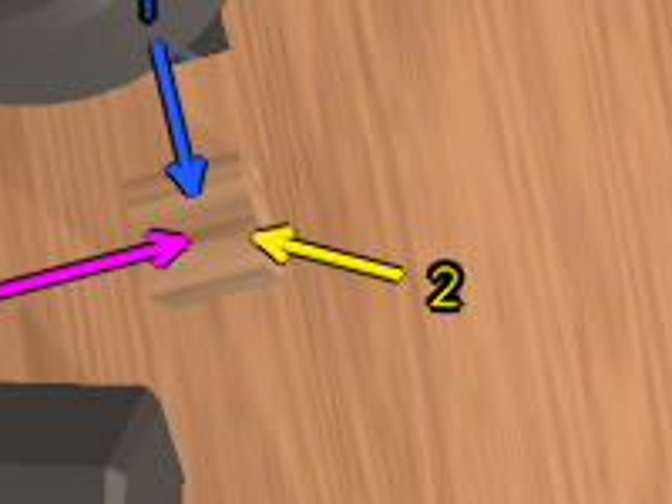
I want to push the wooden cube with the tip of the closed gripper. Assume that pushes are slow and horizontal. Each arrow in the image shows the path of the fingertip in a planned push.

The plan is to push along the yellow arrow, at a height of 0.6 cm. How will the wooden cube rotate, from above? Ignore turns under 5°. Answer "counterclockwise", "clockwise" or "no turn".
no turn
